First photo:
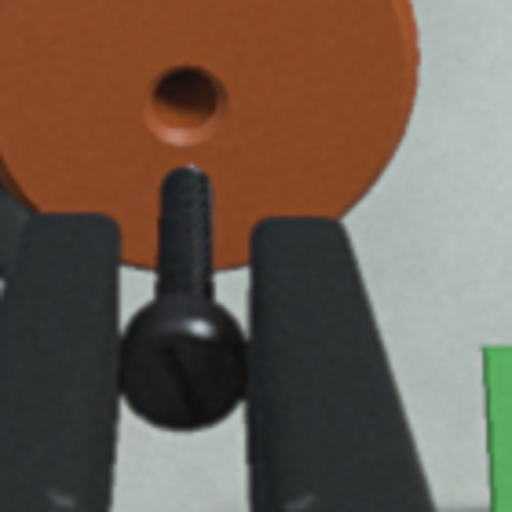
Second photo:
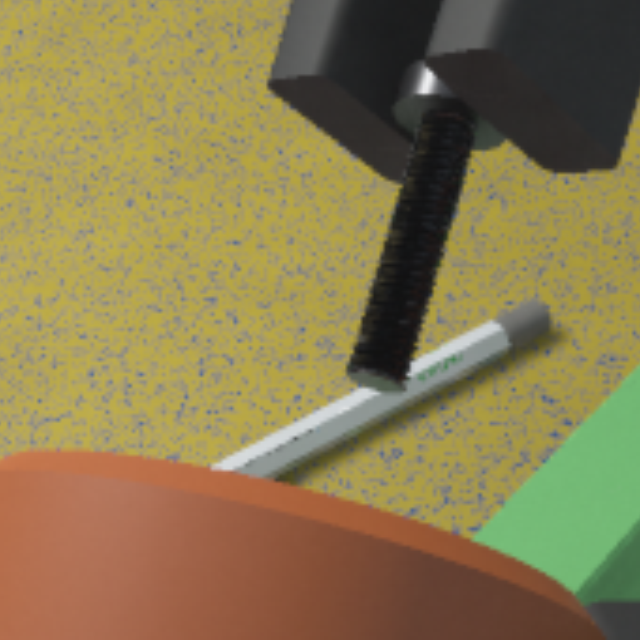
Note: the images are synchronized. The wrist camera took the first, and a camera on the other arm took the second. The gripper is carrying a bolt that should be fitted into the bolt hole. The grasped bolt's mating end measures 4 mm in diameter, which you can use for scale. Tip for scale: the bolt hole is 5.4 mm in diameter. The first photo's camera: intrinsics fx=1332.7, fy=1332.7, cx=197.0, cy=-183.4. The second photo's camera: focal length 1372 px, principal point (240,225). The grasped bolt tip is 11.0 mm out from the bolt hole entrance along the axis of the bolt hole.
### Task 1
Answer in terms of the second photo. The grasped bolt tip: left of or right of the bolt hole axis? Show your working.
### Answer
Tip at (374,383), bolt hole at (315,555)
Gap along the axis ≈ 11.0 mm
Pushed straight in, it lands at (336,561)
Its miss has a component of 22.0 px right
Scale that way ≈ 17.36 px/mm
Offset = 22.0 / 17.36 = 1.3 mm
=> Right
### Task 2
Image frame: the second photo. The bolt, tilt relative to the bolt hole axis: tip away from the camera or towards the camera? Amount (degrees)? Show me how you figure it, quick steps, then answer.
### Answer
Tip at (374,383)
10 mm back along its center line: (417,235)
If it were straight, that would be at (406,235)
The difference has a component of 2.4 px towards the camera
At about 6.11 px/mm, that's 2.4 / 6.11 = 0.4 mm
Its rear end leans asin(0.4 / 10) = 2° that way, so its tip points away from the camera
=> Away, 2 degrees
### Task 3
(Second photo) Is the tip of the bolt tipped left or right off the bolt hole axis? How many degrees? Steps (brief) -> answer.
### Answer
Tip at (374,383)
10 mm back along its center line: (417,235)
If it were straight, that would be at (406,235)
The difference has a component of 10.8 px right
At about 15.85 px/mm, that's 10.8 / 15.85 = 0.7 mm
Its rear end leans asin(0.7 / 10) = 4° that way, so its tip points left
=> Left, 4 degrees
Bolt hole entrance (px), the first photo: (185,105)
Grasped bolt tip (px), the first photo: (186,188)
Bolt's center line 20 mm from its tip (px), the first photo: (183,369)
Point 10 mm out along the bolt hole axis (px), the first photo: (194,166)
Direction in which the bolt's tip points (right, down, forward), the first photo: [0.00, -0.26, 0.97]
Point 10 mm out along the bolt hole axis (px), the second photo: (351,392)
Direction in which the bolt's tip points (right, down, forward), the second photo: [-0.30, 0.90, -0.32]
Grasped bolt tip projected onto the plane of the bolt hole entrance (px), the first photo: (177,118)
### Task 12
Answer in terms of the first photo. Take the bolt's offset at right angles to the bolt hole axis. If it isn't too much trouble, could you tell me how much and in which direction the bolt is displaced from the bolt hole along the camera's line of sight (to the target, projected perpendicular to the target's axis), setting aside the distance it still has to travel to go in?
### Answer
1.1 mm away from the camera
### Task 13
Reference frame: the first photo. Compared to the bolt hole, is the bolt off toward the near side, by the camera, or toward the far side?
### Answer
Toward the far side, 1.1 mm.
